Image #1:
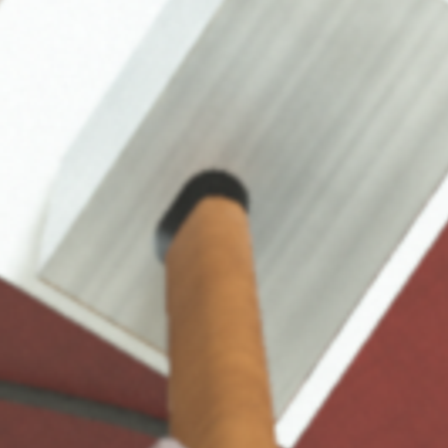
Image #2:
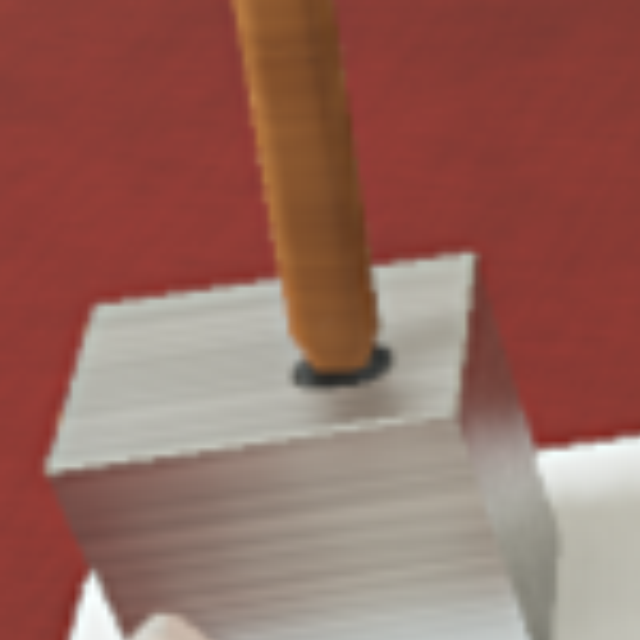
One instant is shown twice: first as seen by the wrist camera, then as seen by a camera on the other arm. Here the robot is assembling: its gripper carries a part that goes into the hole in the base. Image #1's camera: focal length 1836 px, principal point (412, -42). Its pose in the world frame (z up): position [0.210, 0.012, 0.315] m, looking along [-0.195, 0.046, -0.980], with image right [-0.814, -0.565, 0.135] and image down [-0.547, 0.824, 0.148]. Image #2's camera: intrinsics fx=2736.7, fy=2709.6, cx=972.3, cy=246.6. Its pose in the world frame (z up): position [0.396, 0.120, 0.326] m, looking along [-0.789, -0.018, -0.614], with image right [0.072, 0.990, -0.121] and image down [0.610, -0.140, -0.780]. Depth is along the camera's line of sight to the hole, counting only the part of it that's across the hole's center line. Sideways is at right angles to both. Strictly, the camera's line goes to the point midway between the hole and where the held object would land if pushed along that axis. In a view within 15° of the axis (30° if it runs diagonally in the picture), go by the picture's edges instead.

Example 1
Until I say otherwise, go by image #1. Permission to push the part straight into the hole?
No. Swing the part's tail end 9.1° towards the camera, pivoting on its leading end. Then push it straight in.

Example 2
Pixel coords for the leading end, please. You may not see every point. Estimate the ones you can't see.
(204, 223)

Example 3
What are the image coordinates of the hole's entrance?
(201, 222)

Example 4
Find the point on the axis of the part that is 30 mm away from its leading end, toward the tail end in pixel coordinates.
(219, 400)

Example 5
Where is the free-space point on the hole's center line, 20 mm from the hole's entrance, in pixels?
(207, 295)

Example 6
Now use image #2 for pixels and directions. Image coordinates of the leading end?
(340, 361)

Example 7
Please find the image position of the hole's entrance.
(342, 366)

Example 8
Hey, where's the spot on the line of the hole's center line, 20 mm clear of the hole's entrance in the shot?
(288, 212)

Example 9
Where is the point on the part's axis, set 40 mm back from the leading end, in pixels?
(285, 12)

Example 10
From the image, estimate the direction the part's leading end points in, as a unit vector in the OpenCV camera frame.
[0.00, 0.85, 0.53]

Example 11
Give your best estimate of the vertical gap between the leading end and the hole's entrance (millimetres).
0 mm

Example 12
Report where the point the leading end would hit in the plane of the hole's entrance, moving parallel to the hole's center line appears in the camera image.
(341, 365)

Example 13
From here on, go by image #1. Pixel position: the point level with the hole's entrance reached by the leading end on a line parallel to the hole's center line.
(204, 222)

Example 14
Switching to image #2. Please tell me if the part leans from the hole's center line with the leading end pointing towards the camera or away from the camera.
towards

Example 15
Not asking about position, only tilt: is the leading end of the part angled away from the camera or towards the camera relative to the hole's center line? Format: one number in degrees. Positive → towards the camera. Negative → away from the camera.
3.2
